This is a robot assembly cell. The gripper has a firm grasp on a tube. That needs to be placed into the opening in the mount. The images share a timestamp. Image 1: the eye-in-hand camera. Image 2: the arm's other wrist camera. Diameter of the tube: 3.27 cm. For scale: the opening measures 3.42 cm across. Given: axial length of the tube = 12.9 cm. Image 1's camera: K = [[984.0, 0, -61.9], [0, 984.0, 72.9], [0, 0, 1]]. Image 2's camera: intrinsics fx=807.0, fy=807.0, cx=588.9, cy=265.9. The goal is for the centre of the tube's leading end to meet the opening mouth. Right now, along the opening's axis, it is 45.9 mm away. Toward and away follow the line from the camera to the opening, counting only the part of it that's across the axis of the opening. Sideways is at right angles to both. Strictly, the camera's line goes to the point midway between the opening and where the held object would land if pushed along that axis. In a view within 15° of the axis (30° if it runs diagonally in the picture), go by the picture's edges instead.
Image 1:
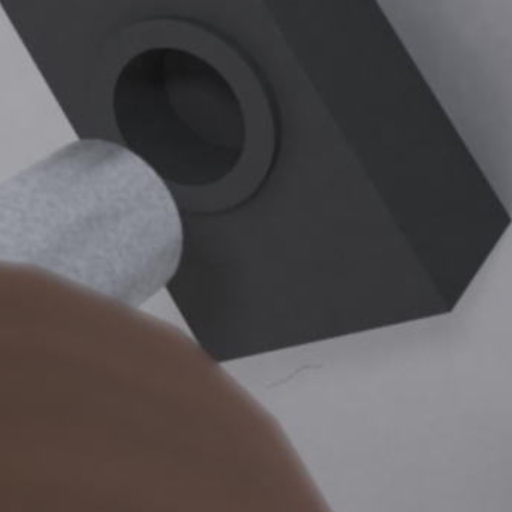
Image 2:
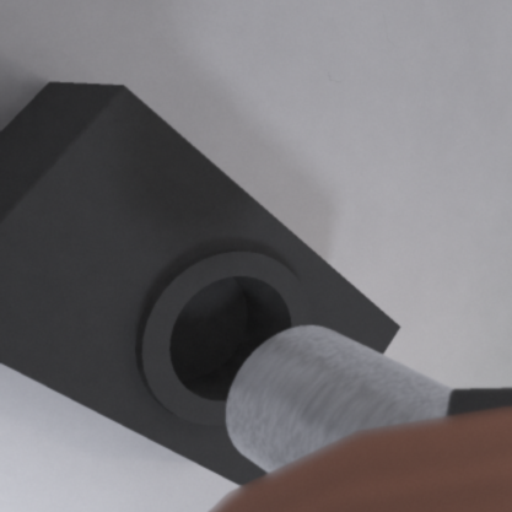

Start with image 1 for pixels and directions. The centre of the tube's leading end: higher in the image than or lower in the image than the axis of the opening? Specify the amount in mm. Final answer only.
9 mm lower

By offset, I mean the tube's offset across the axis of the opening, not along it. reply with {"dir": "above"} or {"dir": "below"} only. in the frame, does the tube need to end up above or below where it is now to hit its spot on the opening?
{"dir": "above"}

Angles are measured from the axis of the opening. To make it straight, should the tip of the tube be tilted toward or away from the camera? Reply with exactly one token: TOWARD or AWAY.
TOWARD

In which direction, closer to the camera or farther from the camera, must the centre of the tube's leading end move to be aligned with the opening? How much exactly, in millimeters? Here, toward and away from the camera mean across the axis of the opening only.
7 mm farther
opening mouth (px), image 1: x=176, y=117
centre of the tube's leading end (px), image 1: x=105, y=219
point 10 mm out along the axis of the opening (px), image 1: x=153, y=133
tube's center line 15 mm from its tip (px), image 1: x=61, y=249
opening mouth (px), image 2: x=234, y=338
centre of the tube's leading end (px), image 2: x=296, y=395
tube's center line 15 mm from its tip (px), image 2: x=335, y=418
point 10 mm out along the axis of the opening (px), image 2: x=254, y=346
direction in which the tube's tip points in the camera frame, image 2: [-0.78, -0.24, 0.58]
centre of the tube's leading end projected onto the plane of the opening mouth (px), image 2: x=194, y=351
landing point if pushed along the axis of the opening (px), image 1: x=219, y=133

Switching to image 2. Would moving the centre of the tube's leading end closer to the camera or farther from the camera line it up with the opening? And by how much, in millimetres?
9 mm farther

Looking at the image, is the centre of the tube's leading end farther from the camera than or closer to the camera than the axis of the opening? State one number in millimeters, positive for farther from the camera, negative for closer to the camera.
-9
